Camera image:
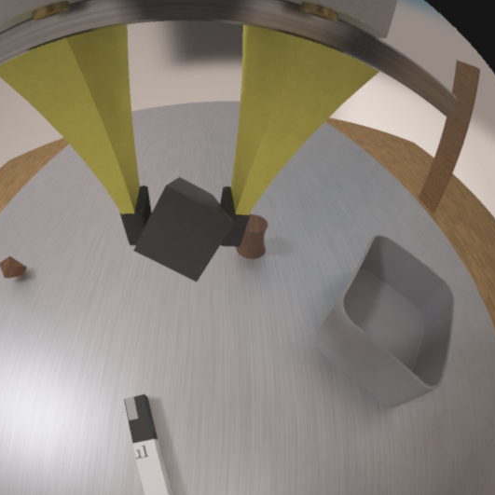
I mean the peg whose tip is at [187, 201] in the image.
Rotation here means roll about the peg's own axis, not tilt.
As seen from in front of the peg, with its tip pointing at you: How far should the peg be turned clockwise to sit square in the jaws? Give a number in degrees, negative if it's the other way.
+28
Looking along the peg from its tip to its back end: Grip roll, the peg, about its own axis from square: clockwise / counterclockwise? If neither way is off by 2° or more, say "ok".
Counterclockwise
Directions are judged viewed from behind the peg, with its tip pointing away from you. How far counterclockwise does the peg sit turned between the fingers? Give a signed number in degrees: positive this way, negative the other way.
-28
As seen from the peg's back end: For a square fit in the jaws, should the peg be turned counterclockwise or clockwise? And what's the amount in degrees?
Counterclockwise, 28°
